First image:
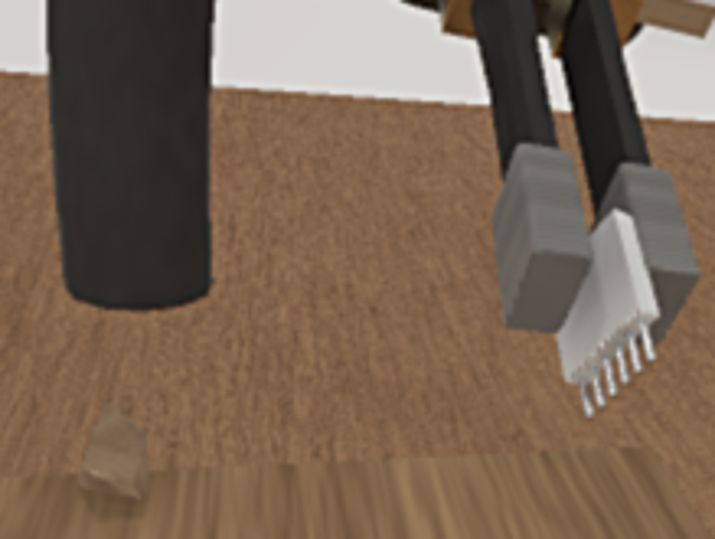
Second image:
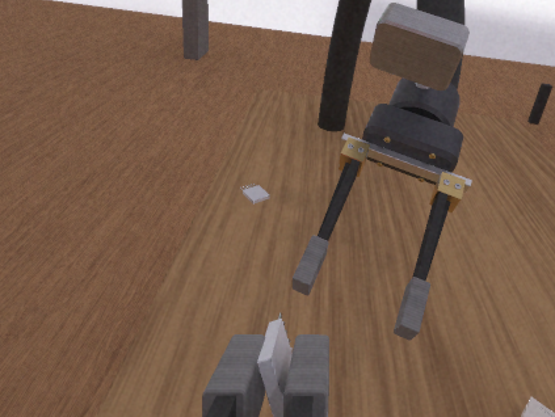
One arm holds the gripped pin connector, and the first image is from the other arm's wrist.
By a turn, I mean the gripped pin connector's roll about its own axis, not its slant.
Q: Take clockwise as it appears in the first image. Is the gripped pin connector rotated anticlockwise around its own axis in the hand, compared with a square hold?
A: no
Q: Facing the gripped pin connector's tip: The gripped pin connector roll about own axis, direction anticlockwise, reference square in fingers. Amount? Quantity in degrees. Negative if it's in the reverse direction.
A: -17
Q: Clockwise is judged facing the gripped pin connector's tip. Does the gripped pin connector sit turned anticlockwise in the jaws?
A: no
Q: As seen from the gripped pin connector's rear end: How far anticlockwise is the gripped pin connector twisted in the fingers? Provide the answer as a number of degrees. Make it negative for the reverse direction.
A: 17
